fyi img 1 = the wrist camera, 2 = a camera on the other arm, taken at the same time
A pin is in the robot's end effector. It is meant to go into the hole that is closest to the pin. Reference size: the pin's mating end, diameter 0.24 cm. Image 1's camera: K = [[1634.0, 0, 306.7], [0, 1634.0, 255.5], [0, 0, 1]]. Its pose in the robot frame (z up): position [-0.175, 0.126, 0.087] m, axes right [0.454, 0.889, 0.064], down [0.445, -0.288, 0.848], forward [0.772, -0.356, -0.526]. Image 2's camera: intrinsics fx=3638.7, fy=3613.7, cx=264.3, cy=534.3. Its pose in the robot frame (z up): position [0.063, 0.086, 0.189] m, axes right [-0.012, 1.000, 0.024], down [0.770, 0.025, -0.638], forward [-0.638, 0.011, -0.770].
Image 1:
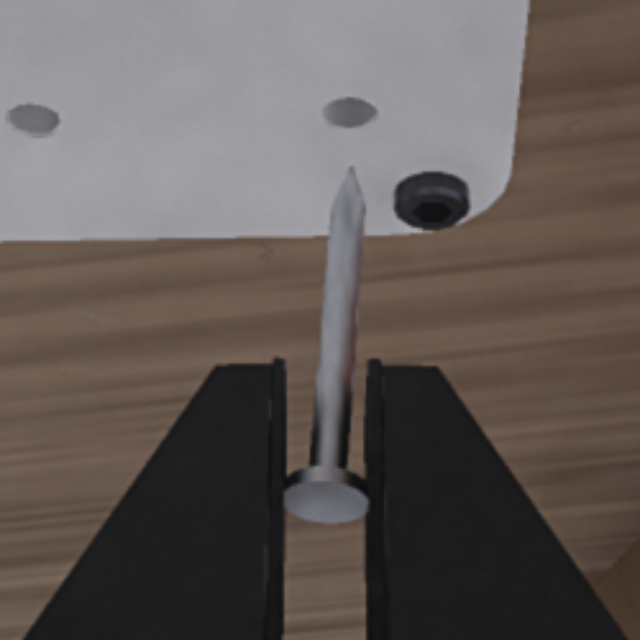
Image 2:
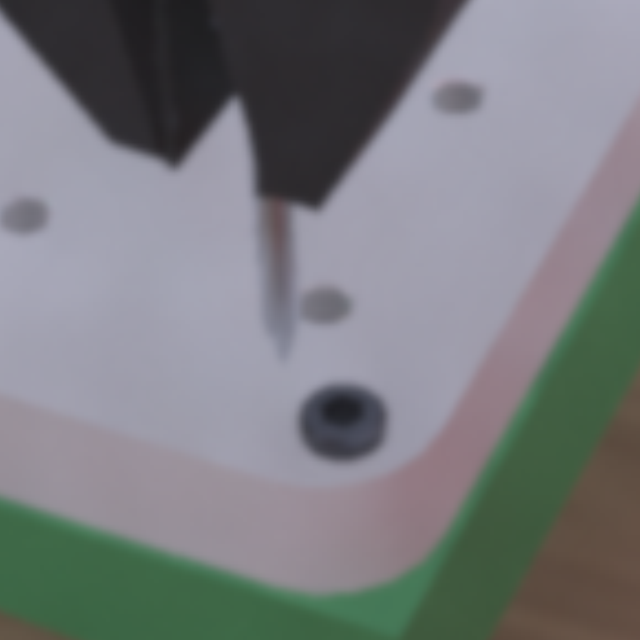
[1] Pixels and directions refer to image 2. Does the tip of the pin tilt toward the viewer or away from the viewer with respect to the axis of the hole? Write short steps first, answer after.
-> If it were straight, the pin would be seen about 44° from end-on
It's seen about 50° from end-on
Its rear end leans 50 - 44 = 6° away from the viewer, so its tip points toward the viewer
So: toward
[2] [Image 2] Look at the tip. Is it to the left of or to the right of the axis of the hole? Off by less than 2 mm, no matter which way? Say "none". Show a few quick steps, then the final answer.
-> Tip at [284, 363], hole at [323, 303]
Gap along the axis ≈ 0.2 mm
Pushed straight in, it lands at [284, 365]
Its miss has a component of 42.3 px to the left
Scale that way ≈ 16.04 px/mm
Offset = 42.3 / 16.04 = 2.6 mm
So: left
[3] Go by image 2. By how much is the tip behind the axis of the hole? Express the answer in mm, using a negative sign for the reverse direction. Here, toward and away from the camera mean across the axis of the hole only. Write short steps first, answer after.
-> Image 2: tip at [284, 363], hole at [323, 303]
Image 1: tip at [351, 167], hole at [349, 115]
Let g be the gap along the axis, d the offset away from image 2's camera, and s the offset to the right in image 2
s ≈ -2.6 mm
In image 2 it looks -3.6 mm out along the axis: 0.71 g + 0.71 d + 0.01 s = -3.6
In image 1 it looks 3.7 mm out along the axis: 0.8 g - 0.53 d - 0.28 s = 3.7
Solving: g = 0.2 mm, d = -5.3 mm
So: -5.3
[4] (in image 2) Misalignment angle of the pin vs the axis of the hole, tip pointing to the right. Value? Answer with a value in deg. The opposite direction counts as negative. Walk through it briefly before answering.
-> Tip at [284, 363]
10 mm back along its center line: [274, 235]
If it were straight, that would be at [278, 247]
The difference has a component of 2.8 px to the left
At about 16.7 px/mm, that's 2.8 / 16.7 = 0.2 mm
Its rear end leans asin(0.2 / 10) = 1° that way, so its tip points to the right
So: 1
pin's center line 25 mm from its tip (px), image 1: [326, 484]
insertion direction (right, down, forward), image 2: [0.04, 0.66, 0.75]
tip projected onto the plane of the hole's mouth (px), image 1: [351, 165]
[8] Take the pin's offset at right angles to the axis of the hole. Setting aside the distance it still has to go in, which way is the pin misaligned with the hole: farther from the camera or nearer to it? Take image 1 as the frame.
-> Farther
